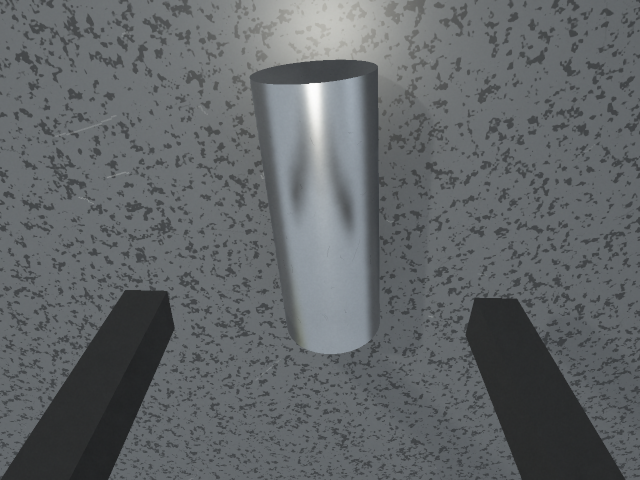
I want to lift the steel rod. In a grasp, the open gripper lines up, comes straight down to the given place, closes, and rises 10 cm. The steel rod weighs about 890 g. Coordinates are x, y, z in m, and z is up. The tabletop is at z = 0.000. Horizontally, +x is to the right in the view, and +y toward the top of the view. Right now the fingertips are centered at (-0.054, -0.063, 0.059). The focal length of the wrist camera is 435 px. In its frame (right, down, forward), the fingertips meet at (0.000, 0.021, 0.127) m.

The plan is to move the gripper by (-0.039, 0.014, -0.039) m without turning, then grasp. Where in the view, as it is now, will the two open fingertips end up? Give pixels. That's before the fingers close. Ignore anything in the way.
(90, 206) and (335, 211)

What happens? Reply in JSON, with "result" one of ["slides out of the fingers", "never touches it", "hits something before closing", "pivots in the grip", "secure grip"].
{"result": "hits something before closing"}
